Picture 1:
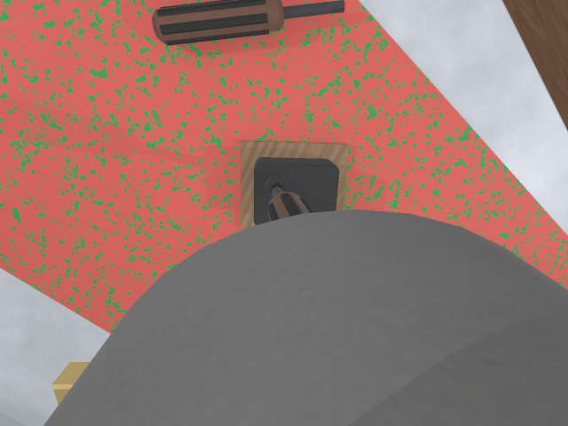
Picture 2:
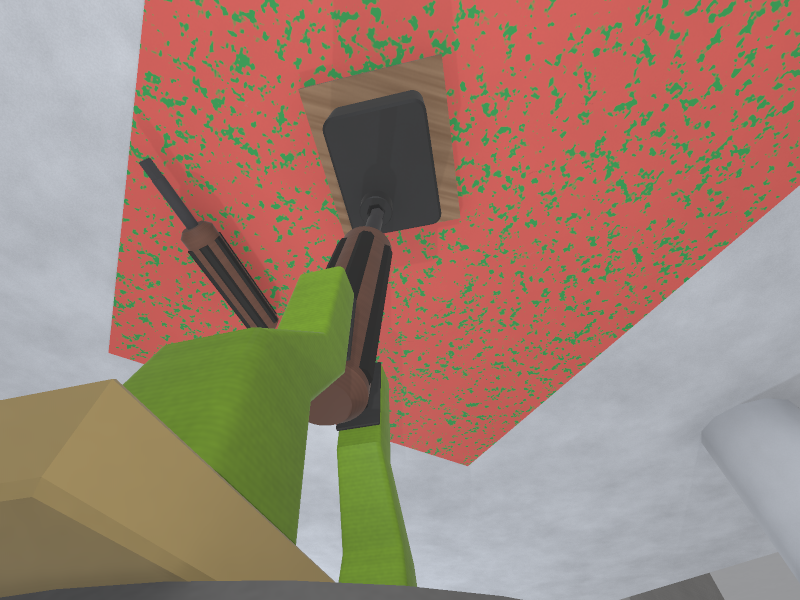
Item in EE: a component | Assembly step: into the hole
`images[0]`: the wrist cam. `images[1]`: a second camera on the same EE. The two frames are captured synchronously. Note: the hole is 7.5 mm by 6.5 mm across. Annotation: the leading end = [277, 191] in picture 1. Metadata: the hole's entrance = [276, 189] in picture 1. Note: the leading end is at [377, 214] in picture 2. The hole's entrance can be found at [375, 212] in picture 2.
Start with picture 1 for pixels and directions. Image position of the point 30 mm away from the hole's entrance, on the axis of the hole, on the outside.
[278, 202]

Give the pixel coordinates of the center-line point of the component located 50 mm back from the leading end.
[288, 214]

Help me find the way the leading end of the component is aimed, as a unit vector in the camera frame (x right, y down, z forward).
[-0.13, -0.29, 0.95]

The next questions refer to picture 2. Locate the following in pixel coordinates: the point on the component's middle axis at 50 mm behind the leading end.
[363, 260]

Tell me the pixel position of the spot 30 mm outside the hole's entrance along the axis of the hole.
[372, 242]

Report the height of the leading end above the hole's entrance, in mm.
2 mm

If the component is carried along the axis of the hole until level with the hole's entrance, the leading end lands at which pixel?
[377, 212]

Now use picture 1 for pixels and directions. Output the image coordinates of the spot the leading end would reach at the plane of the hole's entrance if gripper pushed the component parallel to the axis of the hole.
[276, 190]

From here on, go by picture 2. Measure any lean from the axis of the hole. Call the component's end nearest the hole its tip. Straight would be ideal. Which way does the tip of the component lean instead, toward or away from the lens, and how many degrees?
Away from the lens, 4°

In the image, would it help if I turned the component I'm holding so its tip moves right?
No

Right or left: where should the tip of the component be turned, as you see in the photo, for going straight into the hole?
left

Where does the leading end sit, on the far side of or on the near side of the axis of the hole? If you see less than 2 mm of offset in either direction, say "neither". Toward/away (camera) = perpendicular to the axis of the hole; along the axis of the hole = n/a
neither

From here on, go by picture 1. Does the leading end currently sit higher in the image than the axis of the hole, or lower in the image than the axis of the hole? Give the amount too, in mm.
Lower, 1 mm

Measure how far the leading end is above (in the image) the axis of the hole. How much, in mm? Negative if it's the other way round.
-1

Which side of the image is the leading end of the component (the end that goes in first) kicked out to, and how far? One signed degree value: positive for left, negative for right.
5°

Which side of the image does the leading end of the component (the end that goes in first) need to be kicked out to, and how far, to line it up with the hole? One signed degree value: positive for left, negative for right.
-5°

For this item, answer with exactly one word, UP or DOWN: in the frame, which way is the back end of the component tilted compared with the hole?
UP
